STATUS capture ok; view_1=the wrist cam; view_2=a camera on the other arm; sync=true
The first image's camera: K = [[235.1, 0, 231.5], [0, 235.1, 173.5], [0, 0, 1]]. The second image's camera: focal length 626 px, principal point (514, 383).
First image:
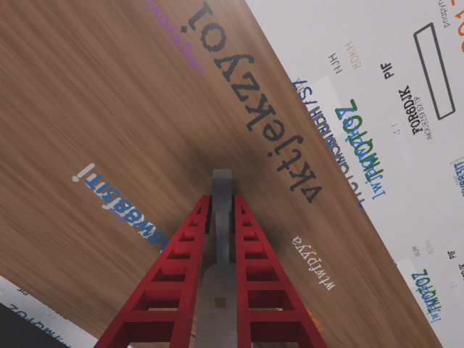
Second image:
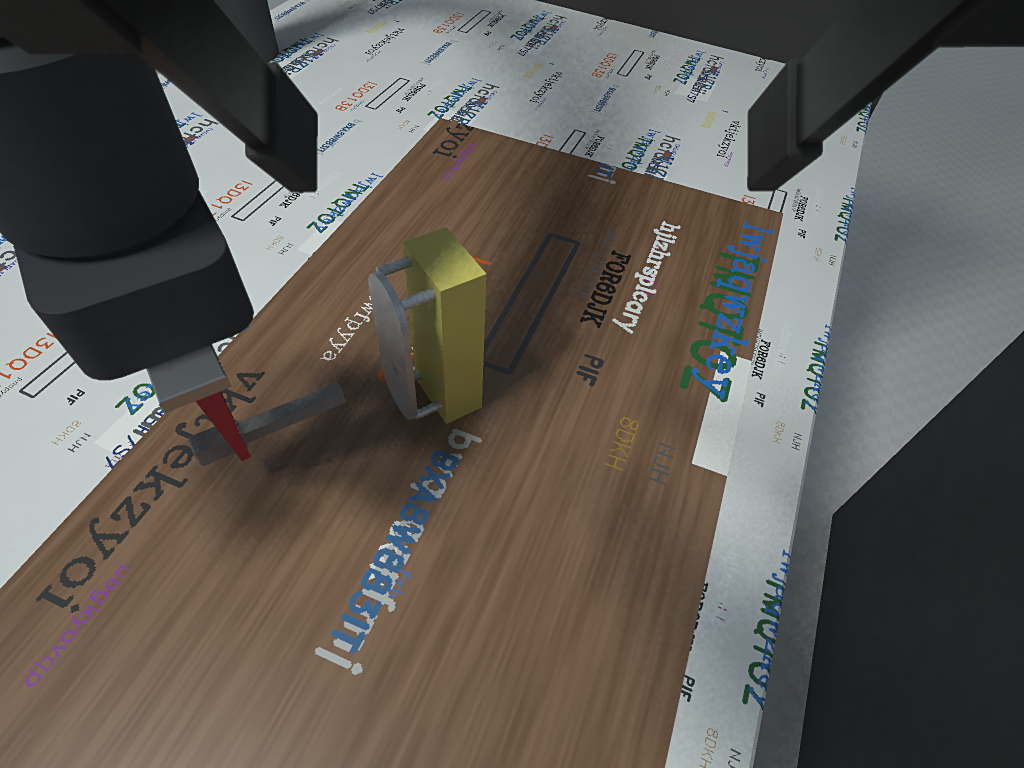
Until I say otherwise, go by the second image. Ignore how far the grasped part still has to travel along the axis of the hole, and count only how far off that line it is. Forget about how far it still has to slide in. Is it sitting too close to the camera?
No
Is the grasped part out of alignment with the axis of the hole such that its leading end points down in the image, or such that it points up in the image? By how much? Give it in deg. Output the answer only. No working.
Down, 1°
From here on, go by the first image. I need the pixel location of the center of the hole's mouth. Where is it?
(220, 302)
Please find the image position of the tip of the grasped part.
(223, 268)
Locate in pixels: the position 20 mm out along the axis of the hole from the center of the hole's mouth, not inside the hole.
(219, 281)
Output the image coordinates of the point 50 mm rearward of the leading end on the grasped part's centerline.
(222, 205)
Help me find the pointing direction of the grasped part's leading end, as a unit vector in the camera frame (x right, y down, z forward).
[0.00, 0.90, 0.43]
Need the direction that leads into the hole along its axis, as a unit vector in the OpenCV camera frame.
[0.00, 0.91, 0.41]
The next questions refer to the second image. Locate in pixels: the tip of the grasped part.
(342, 392)
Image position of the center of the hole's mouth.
(395, 369)
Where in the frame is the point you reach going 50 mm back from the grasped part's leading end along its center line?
(240, 433)
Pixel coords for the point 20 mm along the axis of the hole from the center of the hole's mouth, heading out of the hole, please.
(358, 385)
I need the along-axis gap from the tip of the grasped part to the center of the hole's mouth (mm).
28.1 mm
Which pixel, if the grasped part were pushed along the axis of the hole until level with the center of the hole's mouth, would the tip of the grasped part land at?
(394, 370)
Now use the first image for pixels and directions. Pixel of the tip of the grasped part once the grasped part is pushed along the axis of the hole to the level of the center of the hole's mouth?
(223, 298)
